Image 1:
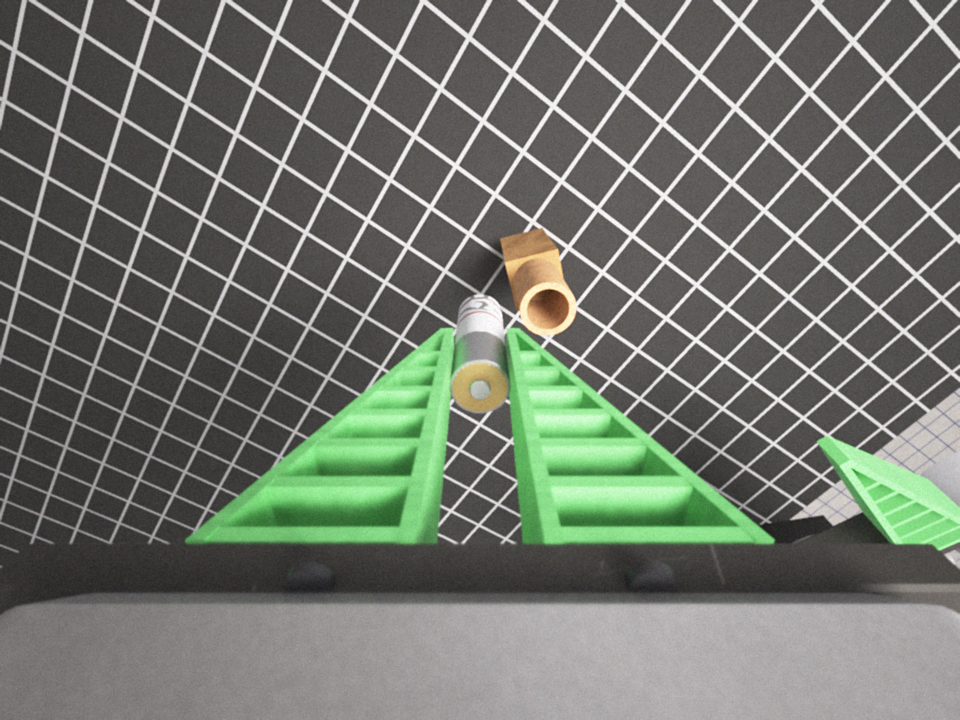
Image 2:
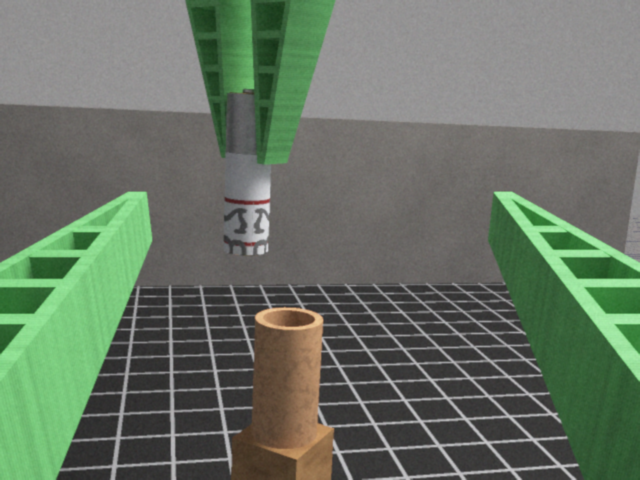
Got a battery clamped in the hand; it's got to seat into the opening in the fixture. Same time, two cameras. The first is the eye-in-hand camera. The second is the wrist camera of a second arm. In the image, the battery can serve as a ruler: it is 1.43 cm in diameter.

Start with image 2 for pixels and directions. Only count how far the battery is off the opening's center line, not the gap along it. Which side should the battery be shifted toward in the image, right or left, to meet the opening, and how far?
Right, 14.3 mm
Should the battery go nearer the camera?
Yes
